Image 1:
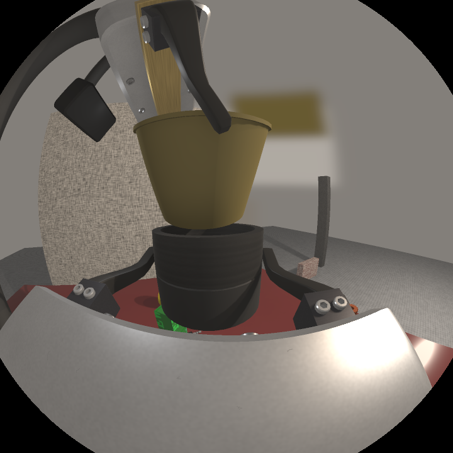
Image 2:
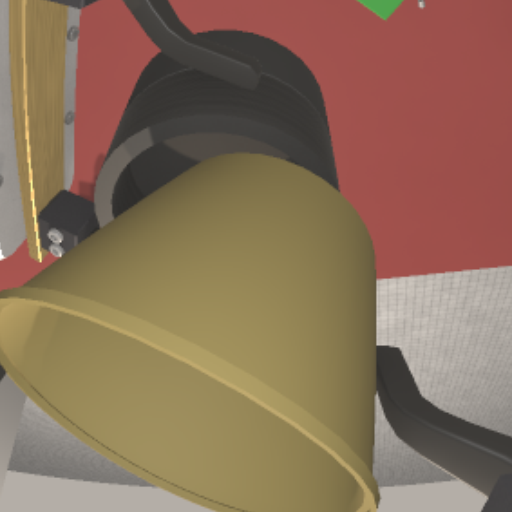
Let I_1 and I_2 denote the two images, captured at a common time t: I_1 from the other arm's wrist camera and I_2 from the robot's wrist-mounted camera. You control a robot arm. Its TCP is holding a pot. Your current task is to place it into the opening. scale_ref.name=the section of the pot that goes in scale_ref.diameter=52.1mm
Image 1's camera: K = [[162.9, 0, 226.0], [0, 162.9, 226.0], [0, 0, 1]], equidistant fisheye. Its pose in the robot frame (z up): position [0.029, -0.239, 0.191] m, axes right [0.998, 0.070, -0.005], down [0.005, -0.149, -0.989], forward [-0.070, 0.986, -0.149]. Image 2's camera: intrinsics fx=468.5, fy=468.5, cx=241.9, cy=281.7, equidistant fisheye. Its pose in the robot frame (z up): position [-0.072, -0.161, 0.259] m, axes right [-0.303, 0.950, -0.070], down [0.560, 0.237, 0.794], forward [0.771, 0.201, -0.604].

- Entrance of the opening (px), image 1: [207, 227]
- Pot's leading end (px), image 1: [203, 210]
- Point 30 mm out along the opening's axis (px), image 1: [207, 175]
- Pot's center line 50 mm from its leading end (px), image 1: [202, 130]
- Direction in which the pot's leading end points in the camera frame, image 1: [-0.02, 0.89, 0.46]
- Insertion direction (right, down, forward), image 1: [0.00, 0.99, 0.11]
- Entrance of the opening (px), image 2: [216, 220]
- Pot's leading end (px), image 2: [267, 247]
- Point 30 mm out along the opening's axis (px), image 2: [206, 320]
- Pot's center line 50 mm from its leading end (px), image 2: [169, 431]
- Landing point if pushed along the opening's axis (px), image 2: [267, 218]
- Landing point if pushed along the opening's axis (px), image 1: [203, 225]

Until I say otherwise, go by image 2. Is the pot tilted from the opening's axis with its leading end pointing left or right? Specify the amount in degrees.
Right, 20°

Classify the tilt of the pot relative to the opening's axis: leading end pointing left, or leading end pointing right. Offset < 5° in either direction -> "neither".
Right

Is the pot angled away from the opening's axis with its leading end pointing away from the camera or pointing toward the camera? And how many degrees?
Away, 3°

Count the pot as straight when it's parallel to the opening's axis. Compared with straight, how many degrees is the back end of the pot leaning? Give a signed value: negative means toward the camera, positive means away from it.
-3°

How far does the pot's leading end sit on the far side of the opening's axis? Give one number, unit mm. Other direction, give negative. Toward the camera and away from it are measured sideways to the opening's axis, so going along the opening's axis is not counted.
-1.7

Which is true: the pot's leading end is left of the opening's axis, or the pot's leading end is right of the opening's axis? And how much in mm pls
Right, 12.8 mm

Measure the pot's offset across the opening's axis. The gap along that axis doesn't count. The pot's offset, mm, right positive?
12.8 mm
